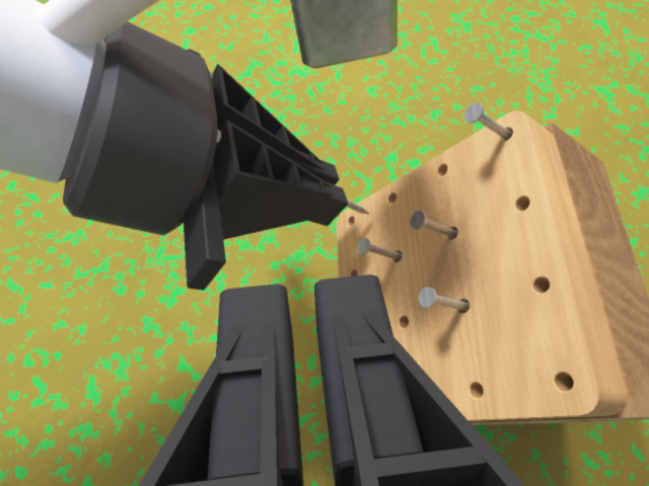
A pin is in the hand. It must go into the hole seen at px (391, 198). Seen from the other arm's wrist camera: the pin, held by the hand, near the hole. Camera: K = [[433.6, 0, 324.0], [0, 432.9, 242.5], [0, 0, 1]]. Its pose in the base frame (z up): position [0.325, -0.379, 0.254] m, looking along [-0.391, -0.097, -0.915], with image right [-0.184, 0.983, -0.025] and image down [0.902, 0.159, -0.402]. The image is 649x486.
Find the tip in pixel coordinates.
[369, 213]
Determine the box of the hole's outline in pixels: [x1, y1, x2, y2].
[387, 192, 395, 203]
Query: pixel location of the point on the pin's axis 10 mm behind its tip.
[353, 206]
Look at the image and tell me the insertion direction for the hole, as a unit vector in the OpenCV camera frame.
[0.79, 0.23, 0.56]
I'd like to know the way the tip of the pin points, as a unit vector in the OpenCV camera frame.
[0.81, 0.34, 0.48]
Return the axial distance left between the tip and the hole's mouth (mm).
4
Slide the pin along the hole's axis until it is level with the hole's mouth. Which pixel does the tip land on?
[375, 216]
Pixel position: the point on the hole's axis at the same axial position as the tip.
[385, 195]
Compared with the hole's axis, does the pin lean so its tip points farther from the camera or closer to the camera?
closer
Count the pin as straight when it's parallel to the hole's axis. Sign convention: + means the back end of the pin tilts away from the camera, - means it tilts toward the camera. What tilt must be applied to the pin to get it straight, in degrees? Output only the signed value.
-7
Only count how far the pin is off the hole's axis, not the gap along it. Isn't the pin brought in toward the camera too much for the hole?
No
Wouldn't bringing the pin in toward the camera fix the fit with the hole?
Yes
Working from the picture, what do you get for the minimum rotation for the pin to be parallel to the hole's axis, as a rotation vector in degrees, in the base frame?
[-3, 4, 6]
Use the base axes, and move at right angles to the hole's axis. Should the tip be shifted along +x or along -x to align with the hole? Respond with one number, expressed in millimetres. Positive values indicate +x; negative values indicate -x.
-6
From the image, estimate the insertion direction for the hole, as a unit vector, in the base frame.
[-0.16, 0.76, -0.63]
